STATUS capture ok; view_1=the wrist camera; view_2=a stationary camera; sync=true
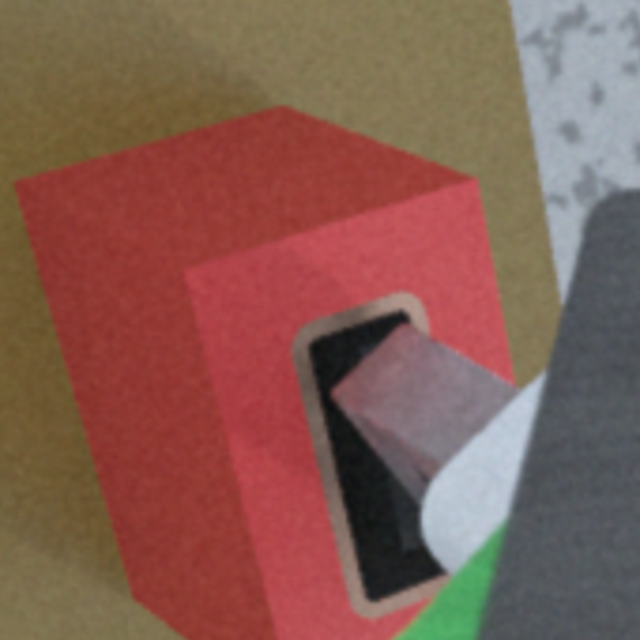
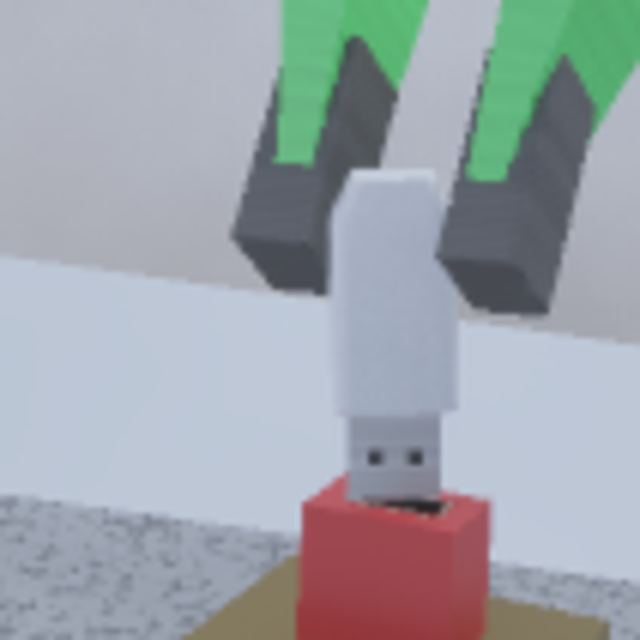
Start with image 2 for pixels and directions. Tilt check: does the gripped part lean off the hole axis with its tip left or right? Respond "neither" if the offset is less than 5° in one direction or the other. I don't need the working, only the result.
neither

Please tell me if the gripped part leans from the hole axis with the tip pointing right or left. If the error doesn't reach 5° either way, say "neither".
neither

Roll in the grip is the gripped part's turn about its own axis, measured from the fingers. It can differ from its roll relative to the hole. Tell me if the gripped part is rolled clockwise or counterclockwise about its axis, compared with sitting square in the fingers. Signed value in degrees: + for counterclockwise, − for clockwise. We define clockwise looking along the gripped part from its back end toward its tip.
+26

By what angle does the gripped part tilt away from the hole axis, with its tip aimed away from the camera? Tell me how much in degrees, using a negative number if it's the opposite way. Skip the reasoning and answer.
-1

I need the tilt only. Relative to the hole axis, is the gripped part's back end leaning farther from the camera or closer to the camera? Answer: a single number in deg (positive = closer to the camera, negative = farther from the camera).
-1

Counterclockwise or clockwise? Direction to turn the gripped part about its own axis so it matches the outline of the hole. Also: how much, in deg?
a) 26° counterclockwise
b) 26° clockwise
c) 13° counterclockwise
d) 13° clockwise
b

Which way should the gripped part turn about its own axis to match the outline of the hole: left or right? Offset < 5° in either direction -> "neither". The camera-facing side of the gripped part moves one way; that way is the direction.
left

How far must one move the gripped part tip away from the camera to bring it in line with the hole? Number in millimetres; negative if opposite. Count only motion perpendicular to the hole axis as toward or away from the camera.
+2
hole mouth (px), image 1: (386, 459)
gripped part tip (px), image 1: (441, 451)
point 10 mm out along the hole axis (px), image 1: (503, 525)
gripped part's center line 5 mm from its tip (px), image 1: (500, 490)
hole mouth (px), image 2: (398, 501)
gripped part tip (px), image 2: (394, 494)
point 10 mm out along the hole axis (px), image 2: (402, 427)
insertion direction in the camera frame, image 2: [-0.06, 0.99, 0.15]
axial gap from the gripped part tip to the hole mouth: 2 mm
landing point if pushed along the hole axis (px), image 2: (393, 506)
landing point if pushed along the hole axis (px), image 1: (423, 442)

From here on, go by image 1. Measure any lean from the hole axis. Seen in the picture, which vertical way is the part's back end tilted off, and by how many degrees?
Down, 3°

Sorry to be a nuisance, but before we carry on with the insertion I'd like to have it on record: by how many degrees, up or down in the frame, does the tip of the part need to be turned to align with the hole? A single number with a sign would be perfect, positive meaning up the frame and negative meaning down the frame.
-3°
